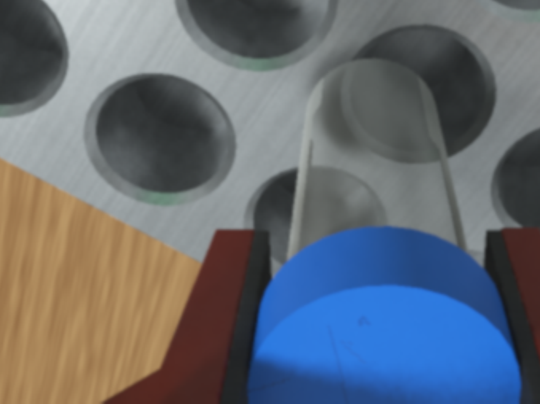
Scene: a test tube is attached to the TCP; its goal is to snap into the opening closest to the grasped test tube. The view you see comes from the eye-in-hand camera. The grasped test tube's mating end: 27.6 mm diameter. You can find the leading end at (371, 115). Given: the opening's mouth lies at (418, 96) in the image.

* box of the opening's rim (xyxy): [350, 33, 487, 156]
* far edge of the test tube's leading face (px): (377, 165)
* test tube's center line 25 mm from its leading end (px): (374, 181)
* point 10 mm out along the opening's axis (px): (422, 119)
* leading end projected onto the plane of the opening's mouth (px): (370, 108)
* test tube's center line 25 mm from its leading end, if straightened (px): (374, 181)
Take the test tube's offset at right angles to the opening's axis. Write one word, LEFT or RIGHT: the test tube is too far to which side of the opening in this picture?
LEFT
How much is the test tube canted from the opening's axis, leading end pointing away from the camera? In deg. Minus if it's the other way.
0
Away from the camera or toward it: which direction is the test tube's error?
Away from the camera.
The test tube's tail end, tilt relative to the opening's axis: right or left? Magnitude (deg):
0 degrees
